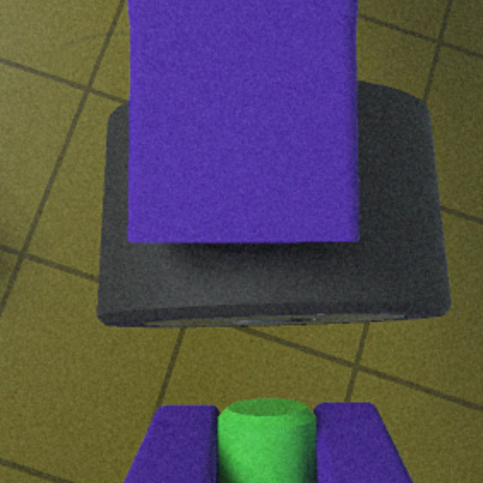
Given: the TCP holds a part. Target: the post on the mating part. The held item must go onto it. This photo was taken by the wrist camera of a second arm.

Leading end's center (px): (274, 321)
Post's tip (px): (266, 406)
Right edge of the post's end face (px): (306, 406)
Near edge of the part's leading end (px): (274, 313)
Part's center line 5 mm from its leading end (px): (273, 270)
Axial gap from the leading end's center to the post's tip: 7.5 mm
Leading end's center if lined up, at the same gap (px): (266, 324)
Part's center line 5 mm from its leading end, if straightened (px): (273, 270)
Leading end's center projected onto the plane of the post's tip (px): (275, 400)

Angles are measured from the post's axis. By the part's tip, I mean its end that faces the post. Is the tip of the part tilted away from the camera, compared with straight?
No

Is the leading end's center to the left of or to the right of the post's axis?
Right

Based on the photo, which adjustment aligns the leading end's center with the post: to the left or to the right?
Left

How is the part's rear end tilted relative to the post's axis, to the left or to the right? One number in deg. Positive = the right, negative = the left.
-1

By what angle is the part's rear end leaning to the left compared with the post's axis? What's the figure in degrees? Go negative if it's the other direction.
1

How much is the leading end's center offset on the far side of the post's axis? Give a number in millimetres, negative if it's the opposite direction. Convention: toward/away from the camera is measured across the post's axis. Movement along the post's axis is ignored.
2.9
